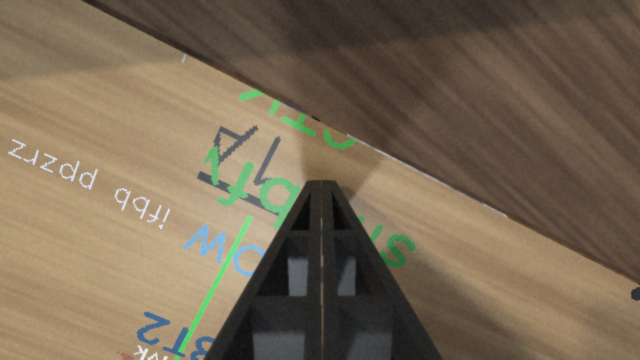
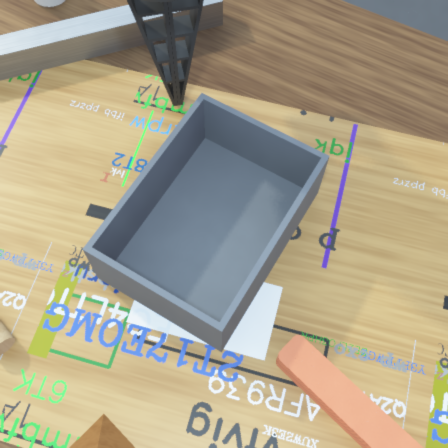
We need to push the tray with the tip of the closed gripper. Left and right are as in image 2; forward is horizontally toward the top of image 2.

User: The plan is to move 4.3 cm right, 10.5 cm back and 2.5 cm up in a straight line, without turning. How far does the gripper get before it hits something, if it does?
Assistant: About 2.8 cm
